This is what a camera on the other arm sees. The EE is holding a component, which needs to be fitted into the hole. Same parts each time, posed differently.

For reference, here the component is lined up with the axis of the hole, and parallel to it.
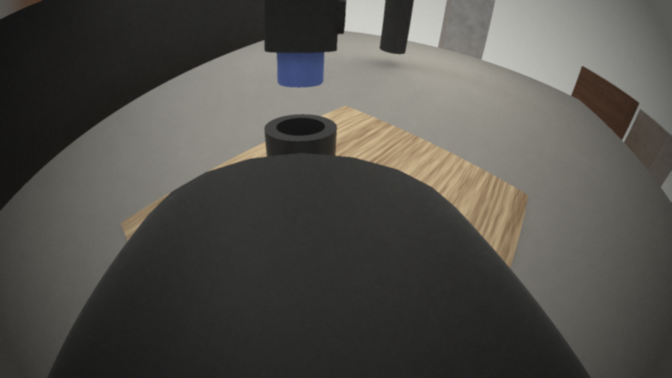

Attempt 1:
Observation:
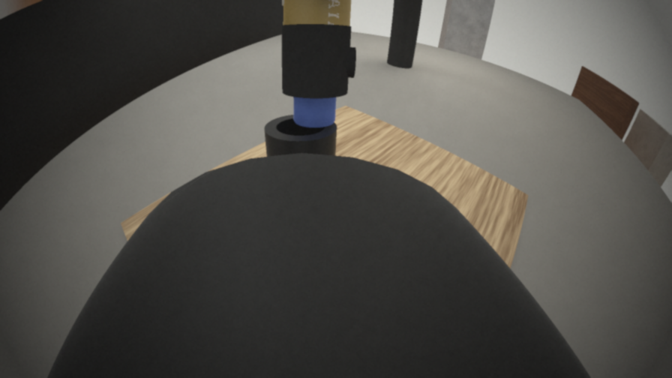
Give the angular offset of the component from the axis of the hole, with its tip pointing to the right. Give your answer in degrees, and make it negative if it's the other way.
0

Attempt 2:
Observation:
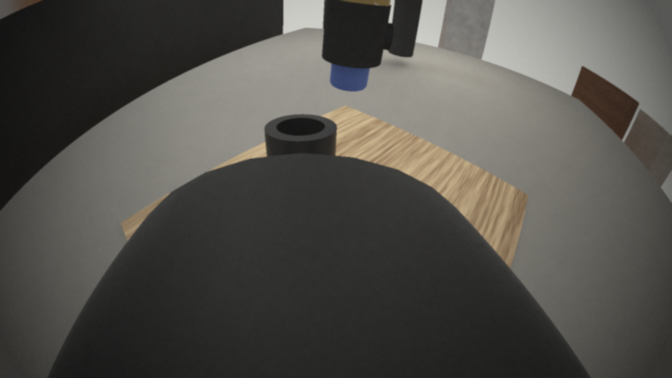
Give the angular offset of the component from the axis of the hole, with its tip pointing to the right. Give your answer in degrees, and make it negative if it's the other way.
-2

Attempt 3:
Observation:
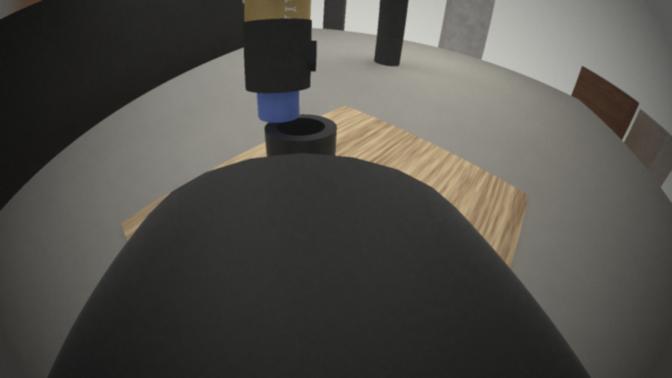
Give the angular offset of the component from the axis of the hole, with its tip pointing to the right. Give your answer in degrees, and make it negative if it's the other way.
0

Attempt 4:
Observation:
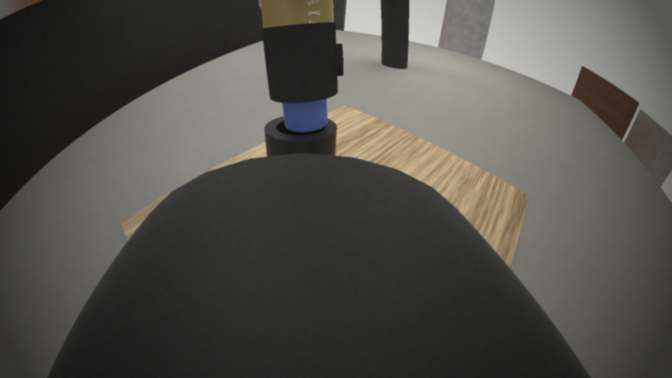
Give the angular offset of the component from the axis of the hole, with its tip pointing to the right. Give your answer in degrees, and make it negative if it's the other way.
5

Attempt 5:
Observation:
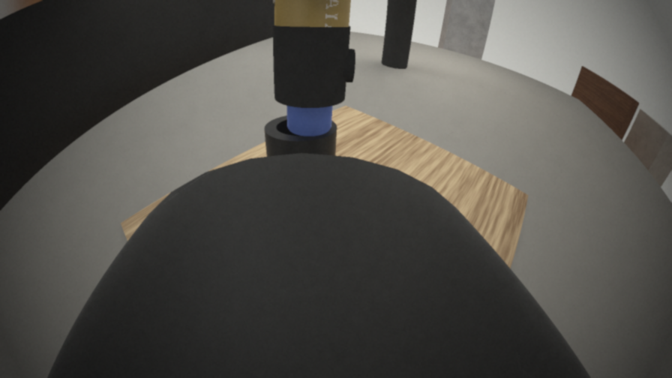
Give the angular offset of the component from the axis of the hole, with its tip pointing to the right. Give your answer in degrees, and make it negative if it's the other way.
0

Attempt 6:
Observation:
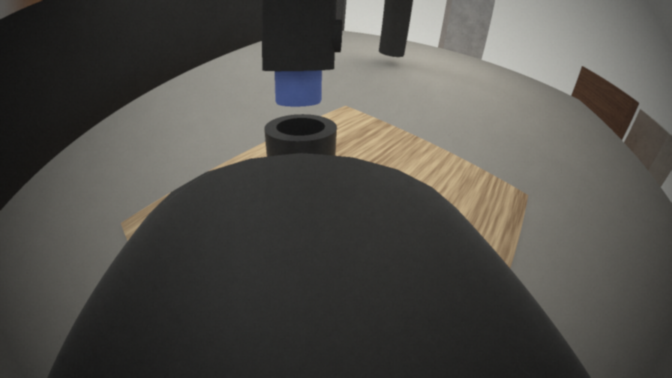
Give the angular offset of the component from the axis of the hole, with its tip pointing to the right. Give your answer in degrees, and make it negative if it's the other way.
0

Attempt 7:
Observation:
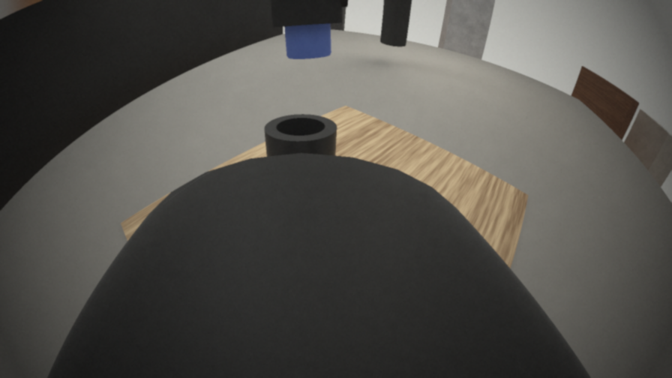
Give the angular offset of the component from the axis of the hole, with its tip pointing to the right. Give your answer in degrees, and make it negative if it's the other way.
4
